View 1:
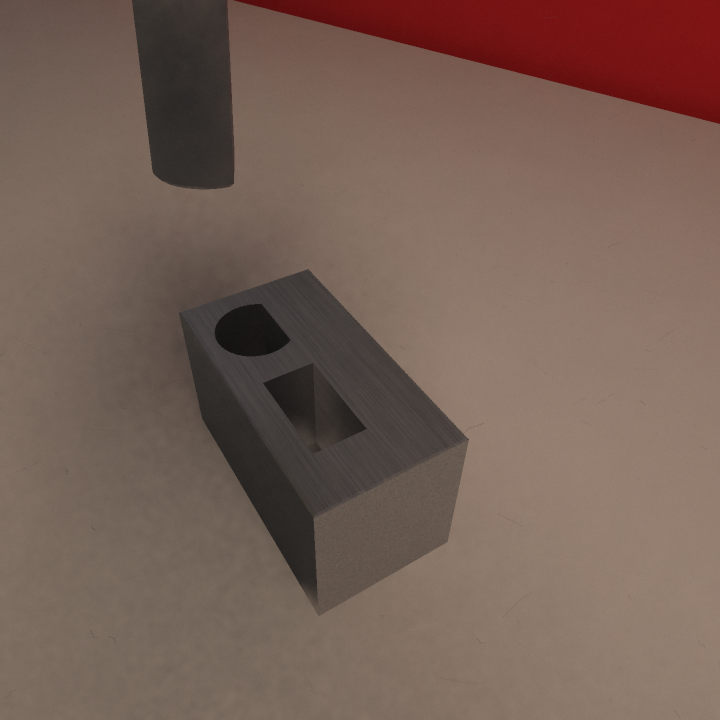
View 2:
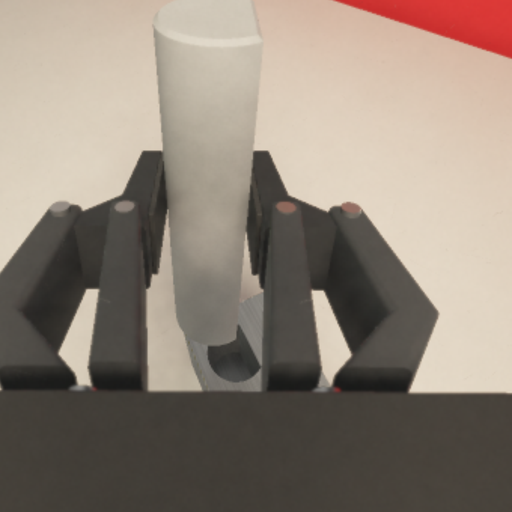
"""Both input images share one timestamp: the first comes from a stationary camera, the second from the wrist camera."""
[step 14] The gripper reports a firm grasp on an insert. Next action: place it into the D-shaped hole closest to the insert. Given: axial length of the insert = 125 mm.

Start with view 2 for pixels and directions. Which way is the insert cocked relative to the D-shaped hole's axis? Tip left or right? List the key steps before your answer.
Tip at [213, 311]
50 mm back along its center line: [215, 231]
If it were straight, that would be at [205, 249]
The difference has a component of 10.0 px right
At about 2.94 px/mm, that's 10.0 / 2.94 = 3.4 mm
Its top leans asin(3.4 / 50) = 4° that way, so its tip points left
=> Left

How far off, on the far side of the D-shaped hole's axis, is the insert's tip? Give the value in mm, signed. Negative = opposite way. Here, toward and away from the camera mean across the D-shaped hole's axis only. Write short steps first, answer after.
View 2: tip at [213, 311], D-shaped hole at [235, 352]
View 1: tip at [205, 172], D-shaped hole at [255, 329]
Let g be the gap along the axis, d the offset away from view 2's camera, and s the offset to the right in view 2
s ≈ -9.4 mm
In view 2 it looks 15.7 mm out along the axis: 0.32 g + 0.94 d + 0.05 s = 15.7
In view 1 it looks 50.1 mm out along the axis: 0.76 g + 0.65 d - 0.01 s = 50.1
Solving: g = 72.1 mm, d = -7.3 mm
=> -7.3

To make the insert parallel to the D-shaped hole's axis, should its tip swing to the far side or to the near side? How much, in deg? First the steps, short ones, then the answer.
Tip at [213, 311]
50 mm back along its center line: [215, 231]
If it were straight, that would be at [205, 249]
The difference has a component of 17.9 px to the far side
At about 2.5 px/mm, that's 17.9 / 2.5 = 7.2 mm
Its top leans asin(7.2 / 50) = 8° that way, so its tip points to the near side
=> Far side, 8°

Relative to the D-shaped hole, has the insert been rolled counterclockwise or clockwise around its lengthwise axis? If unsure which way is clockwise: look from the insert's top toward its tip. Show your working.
Across its tip, its midline runs from [186, 311] to [239, 312]
Matched to the D-shaped hole, that would run from [188, 321] to [236, 302]
So it's rolled about 24° clockwise
=> Clockwise

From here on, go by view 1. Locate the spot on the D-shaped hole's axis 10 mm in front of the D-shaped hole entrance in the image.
[252, 309]

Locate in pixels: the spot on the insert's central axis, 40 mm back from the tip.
[194, 30]

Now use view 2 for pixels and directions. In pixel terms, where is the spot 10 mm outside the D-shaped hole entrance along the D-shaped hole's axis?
[235, 345]

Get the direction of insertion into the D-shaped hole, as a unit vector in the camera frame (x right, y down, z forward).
[0.06, 0.66, 0.75]

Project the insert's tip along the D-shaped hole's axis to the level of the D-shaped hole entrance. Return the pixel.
[219, 367]

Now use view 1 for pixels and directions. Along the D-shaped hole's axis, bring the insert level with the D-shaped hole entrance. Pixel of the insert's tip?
[231, 344]

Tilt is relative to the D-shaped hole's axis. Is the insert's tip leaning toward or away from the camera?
It's leaning toward the camera.

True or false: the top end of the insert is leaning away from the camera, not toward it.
True

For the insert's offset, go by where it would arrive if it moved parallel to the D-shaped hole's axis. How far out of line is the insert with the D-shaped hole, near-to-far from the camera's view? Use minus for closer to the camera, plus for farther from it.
-7.2 mm
